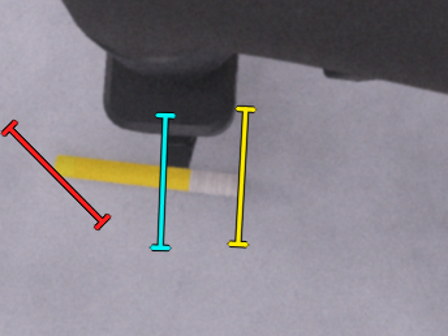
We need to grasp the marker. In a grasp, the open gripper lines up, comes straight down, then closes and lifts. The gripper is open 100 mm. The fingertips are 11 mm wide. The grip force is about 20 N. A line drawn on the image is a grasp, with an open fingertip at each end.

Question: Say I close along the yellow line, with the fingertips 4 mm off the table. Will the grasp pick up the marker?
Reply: Yes.
